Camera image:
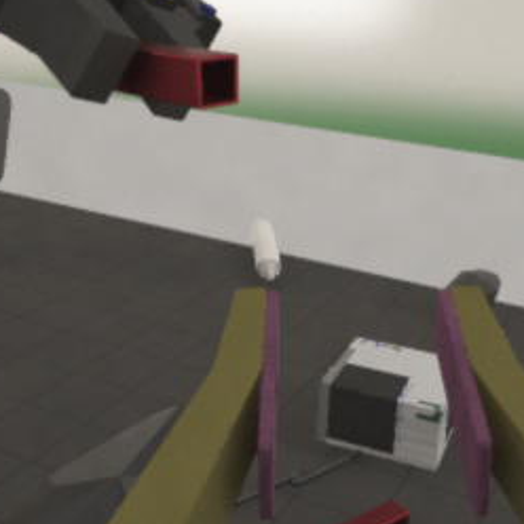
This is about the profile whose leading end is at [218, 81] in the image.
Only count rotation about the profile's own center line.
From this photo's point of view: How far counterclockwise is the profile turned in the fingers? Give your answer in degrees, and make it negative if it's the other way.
18

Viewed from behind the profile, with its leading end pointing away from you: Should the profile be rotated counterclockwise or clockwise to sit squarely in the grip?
counterclockwise

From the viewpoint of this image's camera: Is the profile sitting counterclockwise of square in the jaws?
yes
